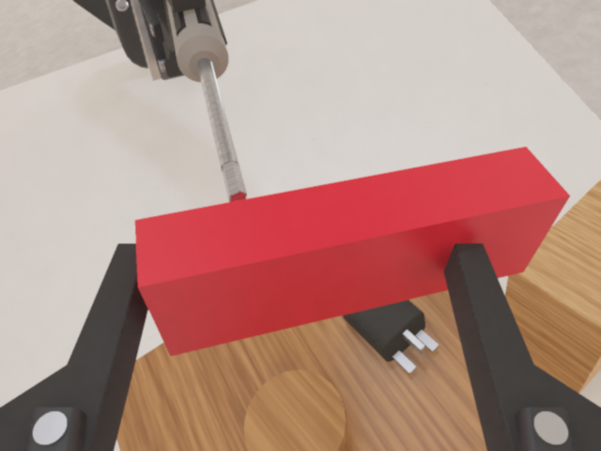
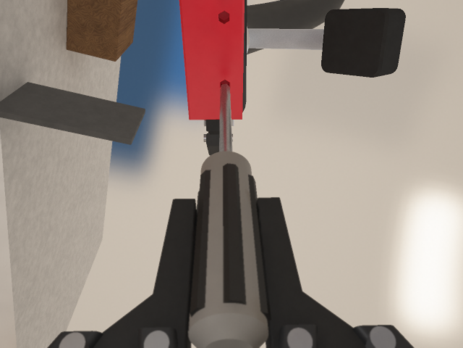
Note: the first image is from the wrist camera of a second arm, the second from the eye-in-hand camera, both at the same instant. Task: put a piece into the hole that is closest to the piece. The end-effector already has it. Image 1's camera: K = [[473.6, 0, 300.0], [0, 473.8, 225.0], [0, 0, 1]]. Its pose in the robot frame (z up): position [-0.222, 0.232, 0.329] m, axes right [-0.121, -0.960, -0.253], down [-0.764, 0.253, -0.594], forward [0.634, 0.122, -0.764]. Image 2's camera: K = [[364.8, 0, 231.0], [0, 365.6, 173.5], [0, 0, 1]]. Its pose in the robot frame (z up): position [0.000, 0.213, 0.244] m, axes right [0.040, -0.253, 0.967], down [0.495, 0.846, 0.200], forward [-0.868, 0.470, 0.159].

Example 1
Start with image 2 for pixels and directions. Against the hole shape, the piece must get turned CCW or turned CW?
CCW

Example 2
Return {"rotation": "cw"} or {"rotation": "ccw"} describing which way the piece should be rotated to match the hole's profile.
{"rotation": "ccw"}

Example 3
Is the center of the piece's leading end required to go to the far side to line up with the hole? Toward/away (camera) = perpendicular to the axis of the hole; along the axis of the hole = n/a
yes

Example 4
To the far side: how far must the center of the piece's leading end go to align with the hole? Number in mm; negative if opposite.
2

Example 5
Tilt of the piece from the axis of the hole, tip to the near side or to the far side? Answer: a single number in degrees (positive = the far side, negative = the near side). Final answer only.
0.0

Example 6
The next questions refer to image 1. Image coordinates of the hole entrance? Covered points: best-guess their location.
[234, 226]

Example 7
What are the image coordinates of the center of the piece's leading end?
[238, 198]

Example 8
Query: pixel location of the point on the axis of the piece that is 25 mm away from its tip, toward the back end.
[220, 128]

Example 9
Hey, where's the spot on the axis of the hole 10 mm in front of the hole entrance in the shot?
[226, 192]

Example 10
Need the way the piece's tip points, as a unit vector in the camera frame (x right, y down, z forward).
[0.26, 0.73, -0.63]

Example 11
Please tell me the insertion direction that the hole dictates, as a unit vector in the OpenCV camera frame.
[0.26, 0.73, -0.63]

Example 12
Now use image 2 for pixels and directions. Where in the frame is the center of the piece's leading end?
[225, 88]

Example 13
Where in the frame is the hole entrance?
[225, 85]

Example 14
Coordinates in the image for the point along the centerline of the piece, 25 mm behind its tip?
[225, 117]

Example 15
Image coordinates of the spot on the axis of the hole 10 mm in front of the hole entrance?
[225, 95]

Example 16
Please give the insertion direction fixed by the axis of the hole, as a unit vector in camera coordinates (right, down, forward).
[-0.02, -0.61, 0.79]

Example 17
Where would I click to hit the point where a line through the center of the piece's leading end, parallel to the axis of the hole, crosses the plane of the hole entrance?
[224, 80]

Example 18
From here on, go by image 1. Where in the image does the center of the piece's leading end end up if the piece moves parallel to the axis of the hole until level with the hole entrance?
[244, 224]

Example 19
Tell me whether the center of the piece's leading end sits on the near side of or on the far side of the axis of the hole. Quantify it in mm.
0 mm

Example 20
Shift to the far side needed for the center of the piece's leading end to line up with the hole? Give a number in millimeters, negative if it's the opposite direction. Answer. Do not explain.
0
